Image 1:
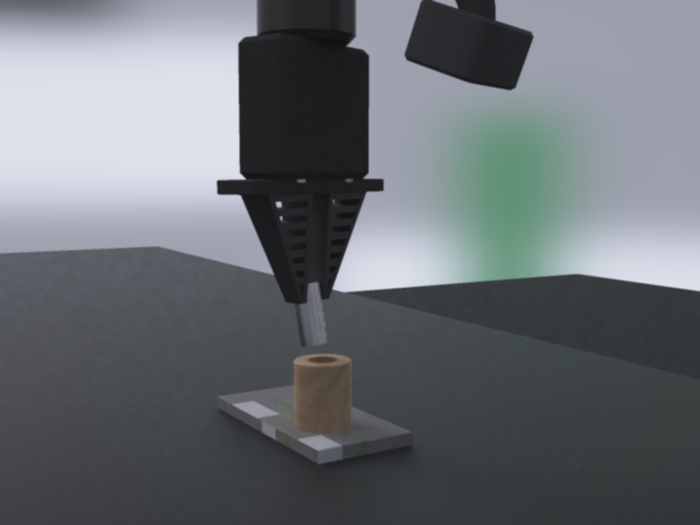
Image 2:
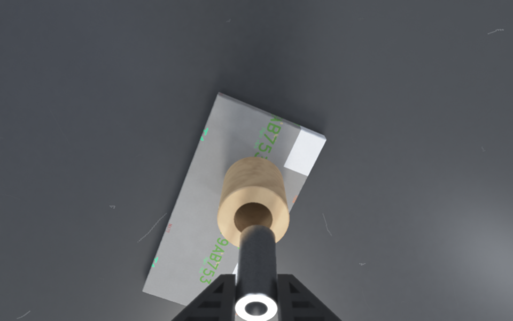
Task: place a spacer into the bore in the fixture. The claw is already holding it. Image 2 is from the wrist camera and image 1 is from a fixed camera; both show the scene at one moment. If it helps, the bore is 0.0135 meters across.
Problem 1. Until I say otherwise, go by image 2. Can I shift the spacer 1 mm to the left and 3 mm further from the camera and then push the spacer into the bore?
Not yet. That move goes the wrong way. Tilt the spacer's tail end 11.4° nearer to the camera, pivoting on its leading end. Move the spacer 1 mm to the left and 3 mm nearer to the camera. Then push it straight in.
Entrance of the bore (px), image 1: [322, 359]
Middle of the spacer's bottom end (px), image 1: [314, 344]
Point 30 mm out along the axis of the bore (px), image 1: [322, 291]
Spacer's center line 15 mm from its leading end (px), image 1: [309, 310]
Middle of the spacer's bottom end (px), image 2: [257, 238]
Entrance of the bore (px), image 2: [253, 219]
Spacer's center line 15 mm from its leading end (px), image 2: [256, 273]
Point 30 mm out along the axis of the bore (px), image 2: [252, 274]
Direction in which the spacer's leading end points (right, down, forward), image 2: [0.02, -0.53, 0.85]
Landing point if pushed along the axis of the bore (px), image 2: [257, 228]
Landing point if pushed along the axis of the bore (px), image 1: [314, 359]
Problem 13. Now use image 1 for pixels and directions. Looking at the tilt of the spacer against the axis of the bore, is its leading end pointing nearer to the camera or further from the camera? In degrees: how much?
7.9° nearer
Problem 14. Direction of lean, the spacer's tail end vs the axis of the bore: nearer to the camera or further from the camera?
Further
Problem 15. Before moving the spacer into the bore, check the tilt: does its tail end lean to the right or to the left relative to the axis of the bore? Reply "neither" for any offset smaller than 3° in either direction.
Left
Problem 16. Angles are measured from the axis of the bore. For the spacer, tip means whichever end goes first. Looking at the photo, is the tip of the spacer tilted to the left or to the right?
To the right.
